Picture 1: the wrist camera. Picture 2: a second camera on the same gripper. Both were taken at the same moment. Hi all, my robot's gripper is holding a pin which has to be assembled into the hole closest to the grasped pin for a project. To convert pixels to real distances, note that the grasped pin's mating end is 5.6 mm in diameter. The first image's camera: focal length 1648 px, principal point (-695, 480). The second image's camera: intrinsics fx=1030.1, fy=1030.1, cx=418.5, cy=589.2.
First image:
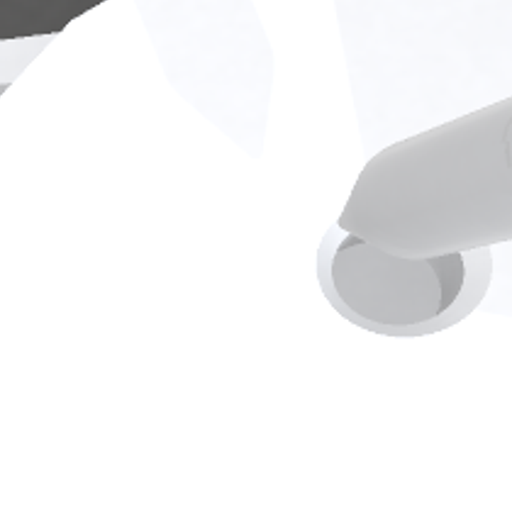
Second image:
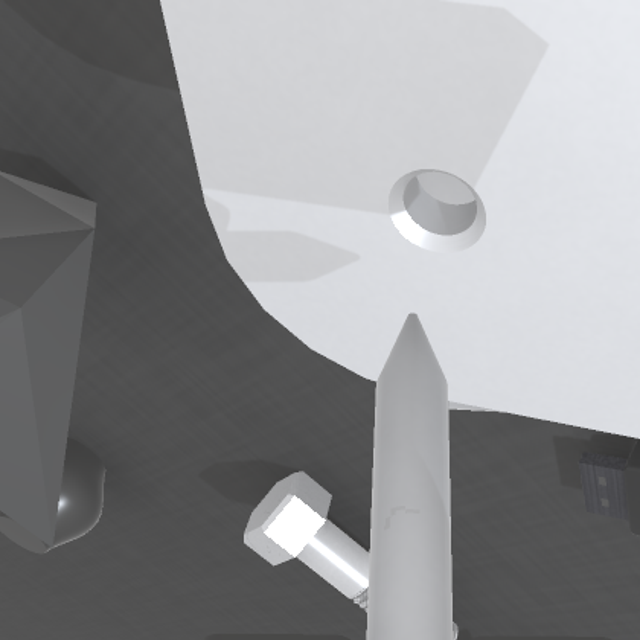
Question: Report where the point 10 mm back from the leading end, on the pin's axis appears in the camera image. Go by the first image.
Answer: (435, 193)

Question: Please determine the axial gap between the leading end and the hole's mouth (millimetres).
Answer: 7.5 mm

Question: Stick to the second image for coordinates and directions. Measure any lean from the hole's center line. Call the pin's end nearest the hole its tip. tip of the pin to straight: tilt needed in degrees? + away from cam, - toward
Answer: -9°

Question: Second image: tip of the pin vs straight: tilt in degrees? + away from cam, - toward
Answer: +9°

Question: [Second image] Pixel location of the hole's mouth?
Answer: (436, 212)

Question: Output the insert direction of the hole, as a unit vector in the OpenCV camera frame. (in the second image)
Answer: [0.25, -0.84, 0.48]

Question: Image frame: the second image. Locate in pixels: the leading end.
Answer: (412, 316)

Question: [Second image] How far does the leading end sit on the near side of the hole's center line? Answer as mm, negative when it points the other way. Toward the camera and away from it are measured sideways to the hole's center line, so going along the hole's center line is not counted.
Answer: -4.3

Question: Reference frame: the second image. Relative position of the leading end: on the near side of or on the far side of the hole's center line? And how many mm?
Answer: far side, 4.3 mm

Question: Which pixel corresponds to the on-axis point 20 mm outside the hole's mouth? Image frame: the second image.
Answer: (370, 395)

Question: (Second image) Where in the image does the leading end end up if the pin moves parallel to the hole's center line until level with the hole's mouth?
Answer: (434, 253)

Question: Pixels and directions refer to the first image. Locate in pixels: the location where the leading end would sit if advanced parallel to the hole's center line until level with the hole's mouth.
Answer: (310, 270)

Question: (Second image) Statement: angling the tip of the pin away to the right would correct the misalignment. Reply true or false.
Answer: true

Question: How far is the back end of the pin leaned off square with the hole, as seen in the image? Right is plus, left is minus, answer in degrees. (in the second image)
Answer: 12°

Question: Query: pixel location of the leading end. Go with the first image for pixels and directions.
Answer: (346, 221)

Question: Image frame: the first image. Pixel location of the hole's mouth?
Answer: (402, 264)

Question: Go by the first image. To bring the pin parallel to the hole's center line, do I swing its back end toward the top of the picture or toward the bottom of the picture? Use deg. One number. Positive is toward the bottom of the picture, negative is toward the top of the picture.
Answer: -14

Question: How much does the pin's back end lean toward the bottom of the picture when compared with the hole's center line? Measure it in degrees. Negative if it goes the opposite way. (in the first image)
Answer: 14
